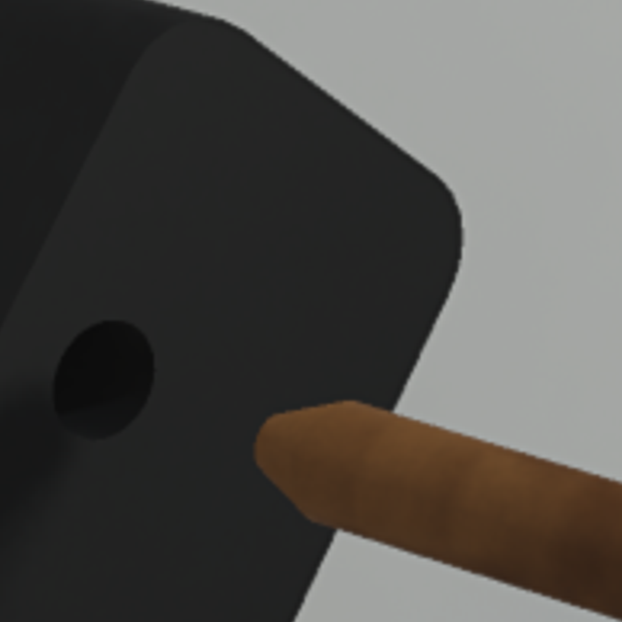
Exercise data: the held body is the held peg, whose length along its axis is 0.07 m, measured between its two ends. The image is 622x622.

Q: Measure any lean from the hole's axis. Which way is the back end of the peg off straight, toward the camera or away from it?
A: Away from the camera, by 8°.
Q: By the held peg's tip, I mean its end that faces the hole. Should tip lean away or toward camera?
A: away
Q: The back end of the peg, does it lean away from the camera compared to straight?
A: Yes
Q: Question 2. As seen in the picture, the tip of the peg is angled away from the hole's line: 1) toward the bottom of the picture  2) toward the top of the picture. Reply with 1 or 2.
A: 1
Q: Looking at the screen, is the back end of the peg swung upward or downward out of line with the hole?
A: upward
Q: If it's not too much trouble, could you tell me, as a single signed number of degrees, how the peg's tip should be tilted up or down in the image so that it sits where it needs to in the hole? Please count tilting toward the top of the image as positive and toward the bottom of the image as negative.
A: +3°
